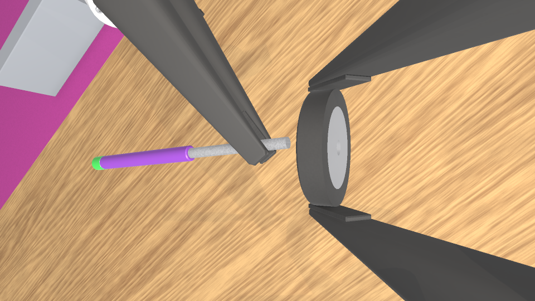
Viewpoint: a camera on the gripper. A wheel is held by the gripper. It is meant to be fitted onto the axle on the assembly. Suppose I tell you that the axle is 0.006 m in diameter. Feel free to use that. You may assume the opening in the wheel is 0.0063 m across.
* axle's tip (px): [288, 142]
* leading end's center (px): [315, 147]
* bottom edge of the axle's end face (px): [288, 148]
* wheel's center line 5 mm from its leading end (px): [326, 147]
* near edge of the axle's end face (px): [285, 142]
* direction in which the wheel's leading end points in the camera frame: [-0.90, 0.00, 0.44]
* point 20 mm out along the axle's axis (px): [326, 138]
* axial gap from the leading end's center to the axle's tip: 19.6 mm
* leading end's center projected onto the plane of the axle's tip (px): [274, 151]
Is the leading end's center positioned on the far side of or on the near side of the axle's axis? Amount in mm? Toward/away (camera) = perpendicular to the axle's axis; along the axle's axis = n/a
16.0 mm to the near side
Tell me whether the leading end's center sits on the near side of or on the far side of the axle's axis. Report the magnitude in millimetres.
16.0 mm to the near side
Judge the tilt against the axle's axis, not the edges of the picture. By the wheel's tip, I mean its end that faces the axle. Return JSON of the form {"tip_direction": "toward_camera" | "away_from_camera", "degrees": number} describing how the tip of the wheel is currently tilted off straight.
{"tip_direction": "toward_camera", "degrees": 1.9}
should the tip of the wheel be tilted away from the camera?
yes
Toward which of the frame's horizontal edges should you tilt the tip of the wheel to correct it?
Toward the bottom edge
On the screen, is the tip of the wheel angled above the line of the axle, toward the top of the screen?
Yes
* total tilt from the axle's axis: 5.6°
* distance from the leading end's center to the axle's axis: 16.4 mm
